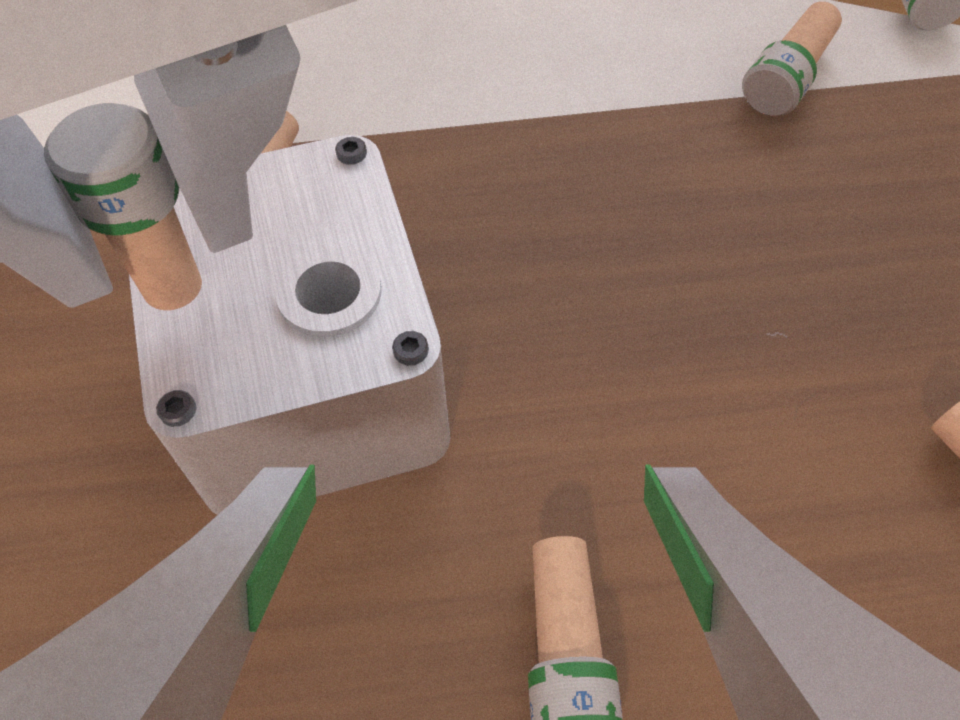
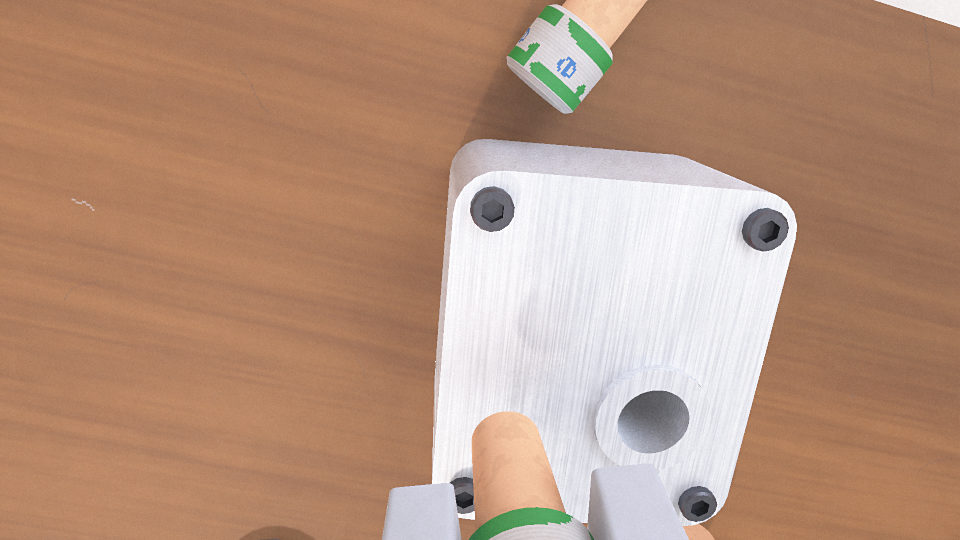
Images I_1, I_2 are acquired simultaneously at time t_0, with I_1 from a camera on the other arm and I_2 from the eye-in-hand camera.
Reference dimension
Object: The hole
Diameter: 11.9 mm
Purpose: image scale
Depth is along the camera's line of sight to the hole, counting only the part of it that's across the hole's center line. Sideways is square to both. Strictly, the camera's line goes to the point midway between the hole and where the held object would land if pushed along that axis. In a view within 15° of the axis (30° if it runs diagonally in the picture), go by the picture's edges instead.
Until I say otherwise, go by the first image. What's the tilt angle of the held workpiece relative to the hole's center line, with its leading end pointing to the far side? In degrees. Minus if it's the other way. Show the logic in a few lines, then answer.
If it were straight, the held workpiece would be seen about 41° from end-on
It's seen about 40° from end-on
Its rear end leans 41 - 40 = 1° to the near side, so its leading end points to the far side
Answer: 1
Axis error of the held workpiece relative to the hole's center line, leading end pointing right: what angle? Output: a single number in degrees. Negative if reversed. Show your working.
Leading end at (172, 286)
30 mm back along its center line: (110, 161)
If it were straight, that would be at (106, 161)
The difference has a component of 3.2 px right
At about 7.34 px/mm, that's 3.2 / 7.34 = 0.4 mm
Its rear end leans asin(0.4 / 30) = 1° that way, so its leading end points left
Answer: -1
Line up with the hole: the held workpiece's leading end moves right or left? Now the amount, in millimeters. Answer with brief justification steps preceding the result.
Leading end at (172, 286), hole at (327, 287)
Gap along the axis ≈ 8.9 mm
Pushed straight in, it lands at (187, 315)
Its miss has a component of 140.8 px left
Scale that way ≈ 5.67 px/mm
Offset = 140.8 / 5.67 = 24.8 mm
Answer: right, 24.8 mm
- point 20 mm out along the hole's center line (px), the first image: (307, 214)
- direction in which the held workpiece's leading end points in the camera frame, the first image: [0.00, 0.52, 0.85]
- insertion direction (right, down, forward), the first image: [0.02, 0.52, 0.85]
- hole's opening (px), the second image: (653, 422)
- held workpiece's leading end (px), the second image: (505, 441)
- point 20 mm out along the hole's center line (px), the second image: (702, 507)
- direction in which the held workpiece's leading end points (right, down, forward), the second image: [-0.07, -0.33, 0.94]
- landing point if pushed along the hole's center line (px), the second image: (500, 408)
